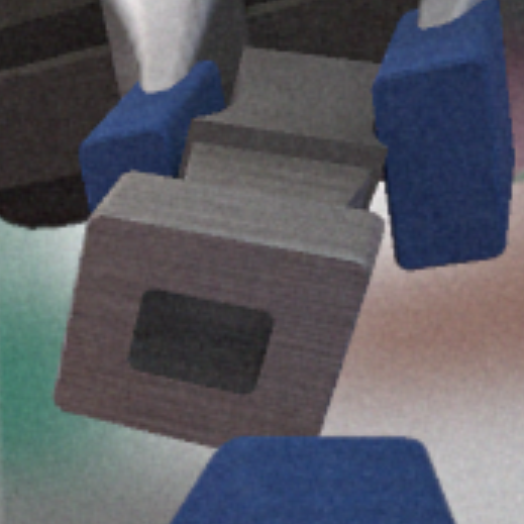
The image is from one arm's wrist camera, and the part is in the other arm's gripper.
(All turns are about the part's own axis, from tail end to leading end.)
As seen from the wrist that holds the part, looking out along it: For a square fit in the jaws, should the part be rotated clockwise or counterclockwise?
clockwise

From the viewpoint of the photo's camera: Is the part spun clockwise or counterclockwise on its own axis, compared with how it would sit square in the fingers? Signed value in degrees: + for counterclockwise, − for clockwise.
-22

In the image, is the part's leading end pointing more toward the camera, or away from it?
toward

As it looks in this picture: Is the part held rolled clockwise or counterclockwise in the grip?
clockwise
